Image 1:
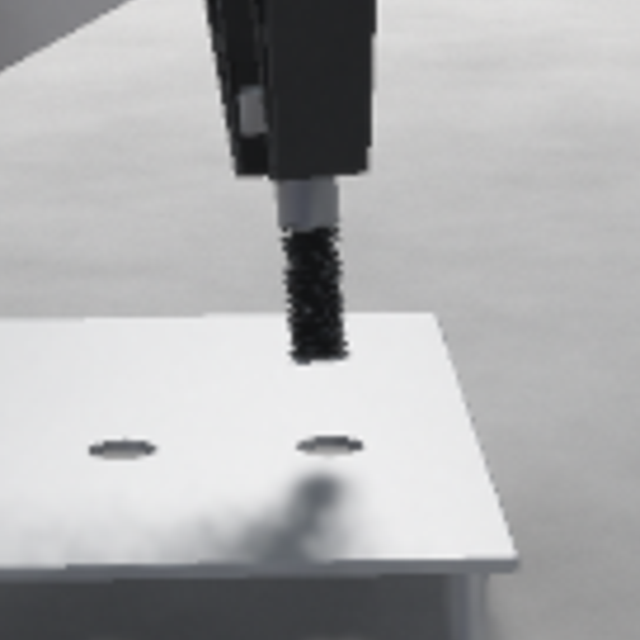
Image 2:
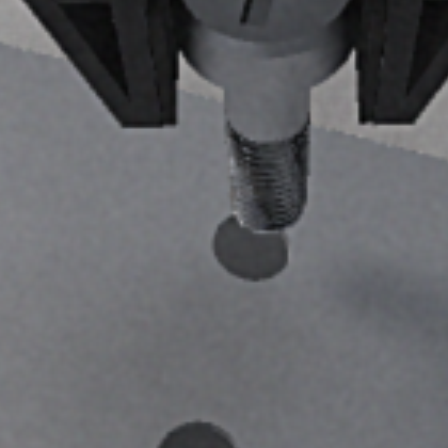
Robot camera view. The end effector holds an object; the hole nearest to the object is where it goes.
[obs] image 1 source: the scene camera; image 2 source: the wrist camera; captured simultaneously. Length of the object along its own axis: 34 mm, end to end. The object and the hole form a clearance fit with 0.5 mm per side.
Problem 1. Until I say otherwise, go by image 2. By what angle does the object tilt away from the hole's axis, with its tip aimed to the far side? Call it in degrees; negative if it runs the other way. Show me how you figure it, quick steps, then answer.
Tip at (268, 202)
30 mm back along its center line: (266, 10)
If it were straight, that would be at (329, 5)
The difference has a component of 19.7 px to the near side
At about 9.35 px/mm, that's 19.7 / 9.35 = 2.1 mm
Its top leans asin(2.1 / 30) = 4° that way, so its tip points to the far side
Answer: 4
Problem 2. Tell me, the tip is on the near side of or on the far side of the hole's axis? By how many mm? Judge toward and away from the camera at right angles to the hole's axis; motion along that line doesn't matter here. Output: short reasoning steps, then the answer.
Image 2: tip at (268, 202), hole at (251, 246)
Image 1: tip at (319, 360), hole at (330, 446)
Let g be the gap along the axis, d the offset away from image 2's camera, and s the offset to the right in image 2
s ≈ 0.3 mm
In image 2 it looks 4.8 mm out along the axis: 0.52 g + 0.85 d = 4.8
In image 1 it looks 10.7 mm out along the axis: 0.96 g - 0.29 s = 10.7
Solving: g = 11.2 mm, d = -1.2 mm
Answer: 1.2 mm to the near side
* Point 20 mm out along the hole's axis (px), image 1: (329, 291)
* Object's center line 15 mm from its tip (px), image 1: (310, 240)
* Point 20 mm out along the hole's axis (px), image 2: (283, 143)
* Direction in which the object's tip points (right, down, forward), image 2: [0.02, 0.45, 0.89]
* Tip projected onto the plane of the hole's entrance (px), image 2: (251, 256)
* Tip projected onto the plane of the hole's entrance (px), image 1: (320, 446)
